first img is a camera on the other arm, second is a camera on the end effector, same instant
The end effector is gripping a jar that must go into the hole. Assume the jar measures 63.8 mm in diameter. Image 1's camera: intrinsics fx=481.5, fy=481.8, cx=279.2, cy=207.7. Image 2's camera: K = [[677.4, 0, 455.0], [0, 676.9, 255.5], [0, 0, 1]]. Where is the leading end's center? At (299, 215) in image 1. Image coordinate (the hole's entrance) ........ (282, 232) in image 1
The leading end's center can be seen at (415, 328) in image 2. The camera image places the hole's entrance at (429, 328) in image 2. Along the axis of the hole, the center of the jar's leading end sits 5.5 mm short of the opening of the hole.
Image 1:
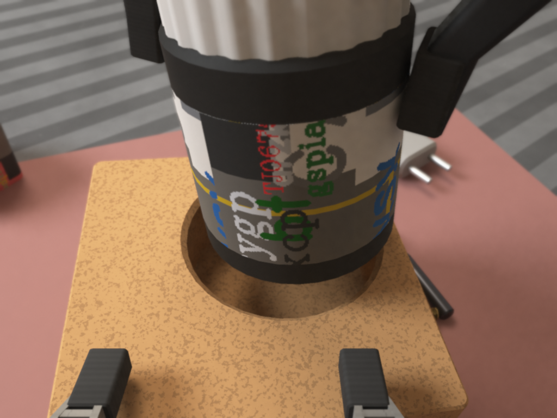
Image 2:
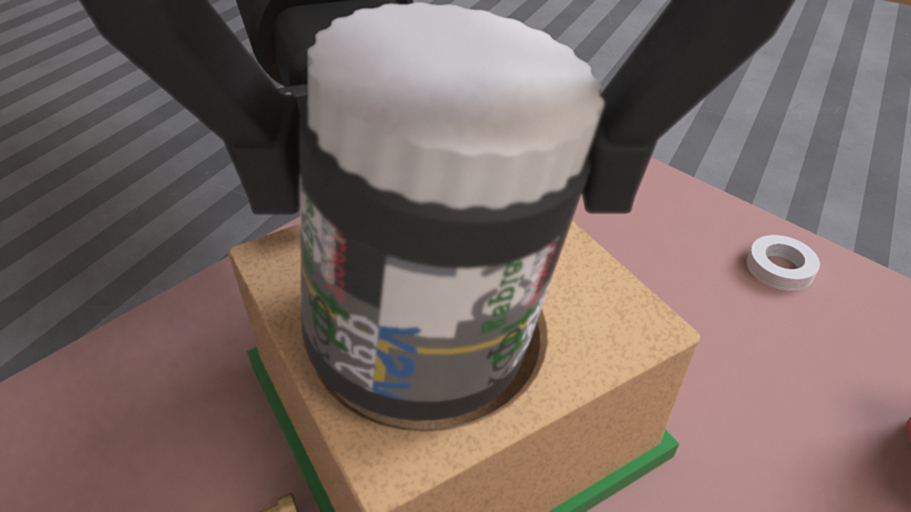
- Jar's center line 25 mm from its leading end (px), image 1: (295, 156)
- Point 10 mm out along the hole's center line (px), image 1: (284, 212)
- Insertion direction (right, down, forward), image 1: [-0.05, 0.70, 0.71]
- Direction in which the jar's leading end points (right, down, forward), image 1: [0.08, 0.74, 0.66]
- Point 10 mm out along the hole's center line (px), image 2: (428, 305)
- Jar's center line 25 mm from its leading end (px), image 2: (425, 267)
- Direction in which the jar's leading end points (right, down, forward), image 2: [-0.15, 0.72, 0.68]
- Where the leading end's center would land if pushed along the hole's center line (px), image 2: (415, 341)
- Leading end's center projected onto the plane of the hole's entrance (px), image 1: (297, 226)

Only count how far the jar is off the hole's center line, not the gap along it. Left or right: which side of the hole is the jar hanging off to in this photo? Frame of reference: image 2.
left

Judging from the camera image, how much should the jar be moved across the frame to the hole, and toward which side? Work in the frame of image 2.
4 mm toward the right

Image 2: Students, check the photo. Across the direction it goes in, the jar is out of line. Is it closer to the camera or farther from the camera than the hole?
Closer

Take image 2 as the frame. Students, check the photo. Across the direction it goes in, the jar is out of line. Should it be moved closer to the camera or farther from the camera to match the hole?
Farther

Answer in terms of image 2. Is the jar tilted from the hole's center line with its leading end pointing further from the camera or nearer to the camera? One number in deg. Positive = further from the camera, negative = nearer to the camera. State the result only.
1

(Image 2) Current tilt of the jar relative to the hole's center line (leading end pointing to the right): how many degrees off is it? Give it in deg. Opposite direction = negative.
-8
